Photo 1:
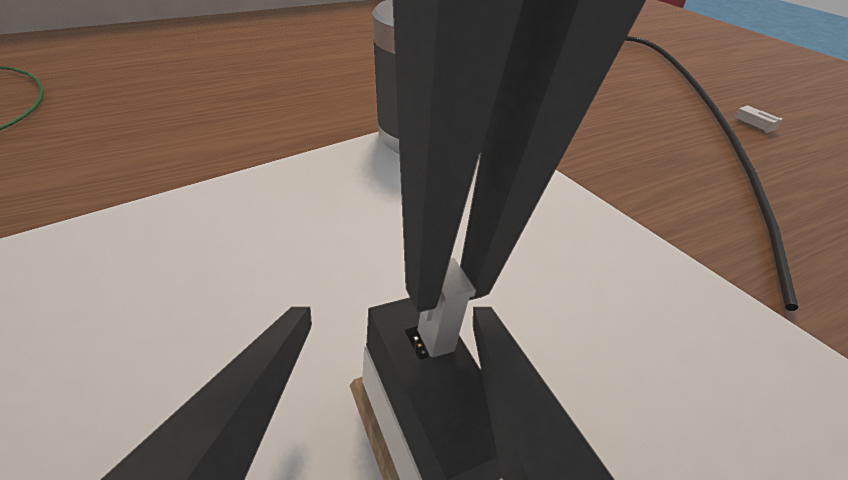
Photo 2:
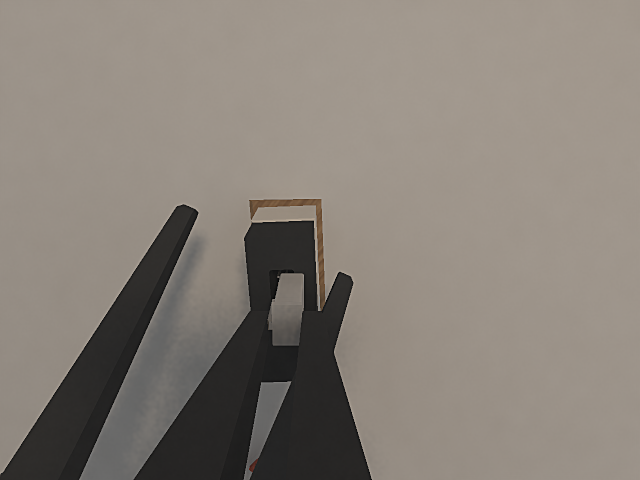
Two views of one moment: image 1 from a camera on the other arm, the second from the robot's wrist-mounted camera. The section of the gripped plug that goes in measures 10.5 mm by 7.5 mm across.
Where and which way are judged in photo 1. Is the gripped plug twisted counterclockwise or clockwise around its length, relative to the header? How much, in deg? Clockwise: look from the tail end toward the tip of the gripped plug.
Clockwise, 2°
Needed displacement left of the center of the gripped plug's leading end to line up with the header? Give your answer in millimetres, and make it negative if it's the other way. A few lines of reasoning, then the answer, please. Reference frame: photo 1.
Tip at [435, 339], header at [424, 340]
Gap along the axis ≈ 0.2 mm
Pushed straight in, it lands at [435, 340]
Its miss has a component of 11.1 px right
Scale that way ≈ 3.55 px/mm
Offset = 11.1 / 3.55 = 3.1 mm
Final answer: 3.1
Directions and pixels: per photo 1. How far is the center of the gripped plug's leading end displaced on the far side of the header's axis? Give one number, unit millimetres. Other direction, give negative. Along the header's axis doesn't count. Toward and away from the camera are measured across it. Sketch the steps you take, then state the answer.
Photo 1: tip at [435, 339], header at [424, 340]
Photo 2: tip at [292, 288], header at [282, 285]
Let g be the gap along the axis, d the offset away from photo 1's camera, and s the offset to the right in photo 1
s ≈ 3.1 mm
In photo 1 it looks 0.8 mm out along the axis: 0.61 g + 0.79 d - 0.02 s = 0.8
In photo 2 it looks 0.2 mm out along the axis: 0.39 g - 0.86 d + 0.33 s = 0.2
Solving: g = 0.1 mm, d = 1.0 mm
Final answer: 1.0
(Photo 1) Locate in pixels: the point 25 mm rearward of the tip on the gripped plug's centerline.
[449, 277]
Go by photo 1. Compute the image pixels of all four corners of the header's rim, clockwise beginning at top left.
[403, 329], [428, 322], [445, 352], [419, 360]
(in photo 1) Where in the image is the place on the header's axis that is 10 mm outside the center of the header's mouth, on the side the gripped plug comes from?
[428, 317]
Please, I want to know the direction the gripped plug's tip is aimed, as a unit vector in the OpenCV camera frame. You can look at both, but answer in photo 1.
[-0.12, 0.76, 0.64]
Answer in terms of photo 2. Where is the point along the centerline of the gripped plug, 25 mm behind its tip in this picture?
[287, 324]
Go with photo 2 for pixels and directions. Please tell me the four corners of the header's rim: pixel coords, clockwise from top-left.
[268, 270], [293, 269], [295, 301], [271, 301]
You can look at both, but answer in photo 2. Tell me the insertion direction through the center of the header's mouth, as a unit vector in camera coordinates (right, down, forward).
[0.00, -0.29, 0.96]
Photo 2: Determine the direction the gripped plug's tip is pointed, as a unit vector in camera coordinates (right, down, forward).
[0.00, -0.29, 0.96]
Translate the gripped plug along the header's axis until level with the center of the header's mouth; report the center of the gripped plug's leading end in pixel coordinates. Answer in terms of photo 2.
[292, 288]
